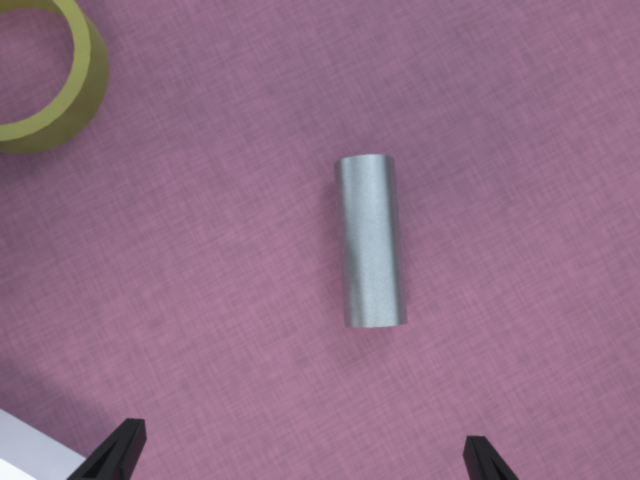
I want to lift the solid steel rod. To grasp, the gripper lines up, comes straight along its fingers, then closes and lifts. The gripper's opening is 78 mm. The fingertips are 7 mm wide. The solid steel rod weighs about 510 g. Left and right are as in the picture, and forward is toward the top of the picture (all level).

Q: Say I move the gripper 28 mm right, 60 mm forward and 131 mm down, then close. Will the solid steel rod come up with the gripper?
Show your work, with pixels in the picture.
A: Open fingertips: (289, 239) and (441, 247)
Their height above the table: 14 mm
Way in: clear.
The fingers overlap it by 23 mm from their tips.
Width at the pads: 32 mm
Once gripped, the pads press on it about 5° from head-on.
Weight: about 510 g
Center of mass: (369, 242)
The pads can hold that.
Answer: Yes.

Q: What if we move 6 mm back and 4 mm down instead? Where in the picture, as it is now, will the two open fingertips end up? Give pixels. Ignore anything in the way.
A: (150, 450) and (460, 465)

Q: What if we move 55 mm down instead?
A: (196, 387) and (418, 398)

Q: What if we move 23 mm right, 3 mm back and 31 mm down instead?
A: (254, 410) and (509, 423)
